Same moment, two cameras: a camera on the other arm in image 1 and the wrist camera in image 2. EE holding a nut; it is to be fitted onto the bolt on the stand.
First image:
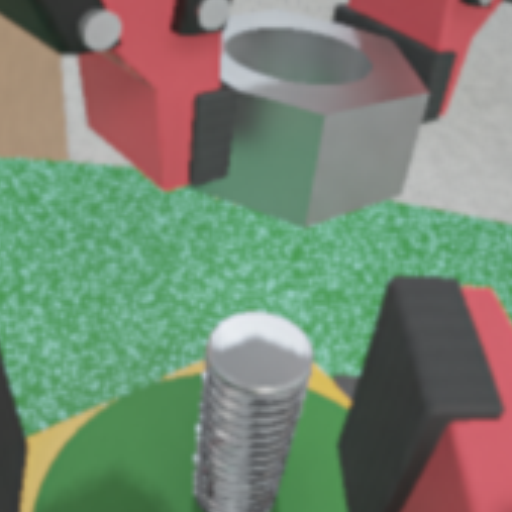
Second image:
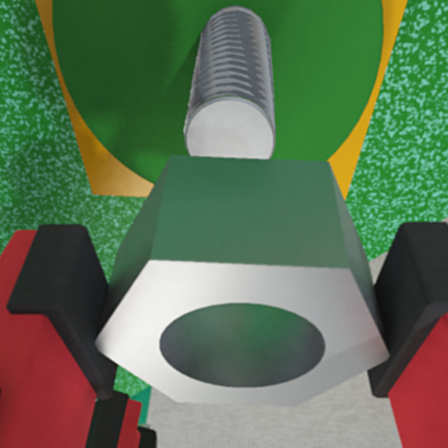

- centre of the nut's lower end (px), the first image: x=284, y=155
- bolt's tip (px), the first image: x=261, y=348
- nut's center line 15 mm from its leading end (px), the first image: x=294, y=81
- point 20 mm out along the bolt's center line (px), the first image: x=273, y=278
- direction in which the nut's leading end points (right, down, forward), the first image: [-0.02, 0.62, 0.78]
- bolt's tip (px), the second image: x=229, y=143
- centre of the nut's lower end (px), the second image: x=243, y=252
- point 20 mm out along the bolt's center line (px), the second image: x=227, y=193
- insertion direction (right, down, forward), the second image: [0.03, -0.80, 0.60]
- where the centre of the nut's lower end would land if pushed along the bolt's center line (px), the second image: x=245, y=121
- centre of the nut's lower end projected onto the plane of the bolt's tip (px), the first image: x=258, y=325

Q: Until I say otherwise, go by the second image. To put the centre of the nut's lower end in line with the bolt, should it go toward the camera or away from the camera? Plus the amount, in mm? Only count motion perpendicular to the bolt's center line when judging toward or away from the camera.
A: 6.0 mm away
